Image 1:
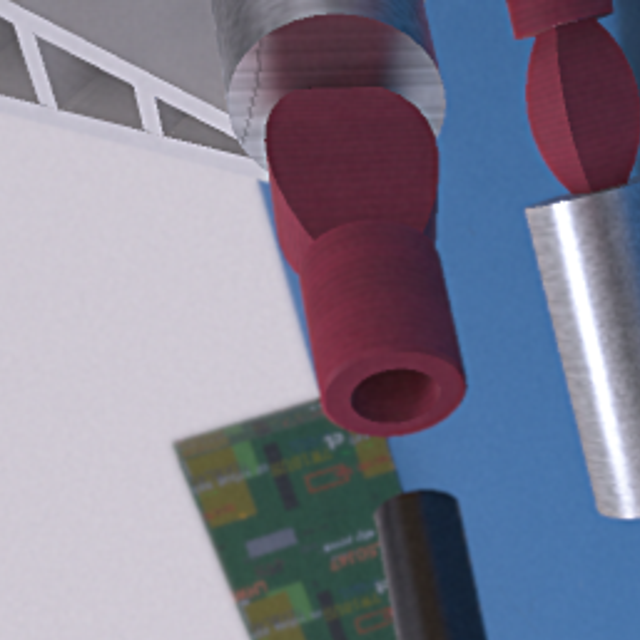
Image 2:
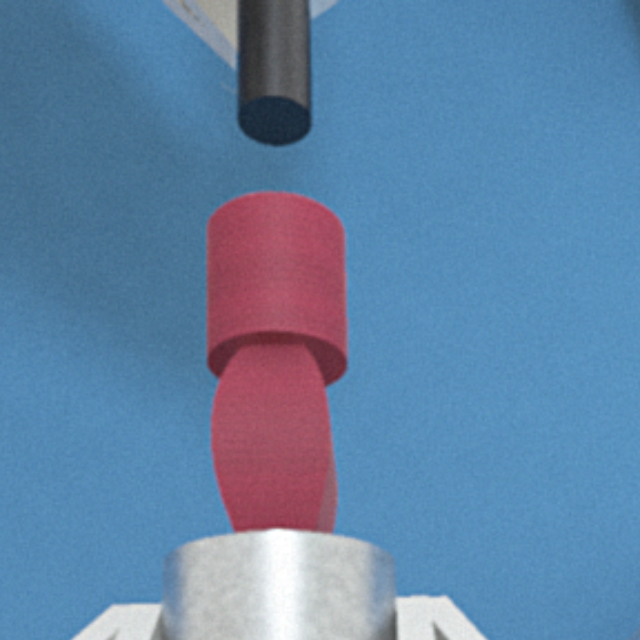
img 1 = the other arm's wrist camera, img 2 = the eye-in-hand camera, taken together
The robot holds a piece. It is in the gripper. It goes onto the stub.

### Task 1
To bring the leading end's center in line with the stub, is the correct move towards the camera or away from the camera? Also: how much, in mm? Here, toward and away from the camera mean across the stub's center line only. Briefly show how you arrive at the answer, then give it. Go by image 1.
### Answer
Image 1: leading end at (395, 396), stub at (417, 512)
Image 2: leading end at (276, 231), stub at (275, 121)
Let g be the gap along the axis, d the offset away from image 1's camera, and s the offset to the right in image 1
s ≈ 0.0 mm
In image 1 it looks 8.2 mm out along the axis: 0.87 g - 0.5 d = 8.2
In image 2 it looks 0.0 mm across the axis (right is positive): 1.0 d - 0.03 s = 0.0
Solving: g = 9.4 mm, d = 0.0 mm
So: 0.0 mm

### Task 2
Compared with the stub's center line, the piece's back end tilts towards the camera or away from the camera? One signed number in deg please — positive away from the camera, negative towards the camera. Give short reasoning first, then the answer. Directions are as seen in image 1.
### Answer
Leading end at (395, 396)
30 mm back along its center line: (332, 78)
If it were straight, that would be at (332, 78)
The difference has a component of 0.0 px towards the camera
At about 10.91 px/mm, that's 0.0 / 10.91 = 0.0 mm
Its back end leans asin(0.0 / 30) = 0° that way
So: 0

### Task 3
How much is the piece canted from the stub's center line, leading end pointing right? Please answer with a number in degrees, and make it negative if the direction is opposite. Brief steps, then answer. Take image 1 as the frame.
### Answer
Leading end at (395, 396)
30 mm back along its center line: (332, 78)
If it were straight, that would be at (332, 78)
The difference has a component of 0.0 px left
At about 12.79 px/mm, that's 0.0 / 12.79 = 0.0 mm
Its back end leans asin(0.0 / 30) = 0° that way
So: 0

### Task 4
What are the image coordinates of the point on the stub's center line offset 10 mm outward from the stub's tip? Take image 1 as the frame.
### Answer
(394, 390)

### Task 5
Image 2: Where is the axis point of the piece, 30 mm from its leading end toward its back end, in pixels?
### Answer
(280, 611)

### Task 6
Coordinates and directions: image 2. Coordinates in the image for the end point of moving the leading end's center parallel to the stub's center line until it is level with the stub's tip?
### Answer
(275, 121)

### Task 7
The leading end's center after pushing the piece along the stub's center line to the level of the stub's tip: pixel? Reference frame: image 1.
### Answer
(417, 512)
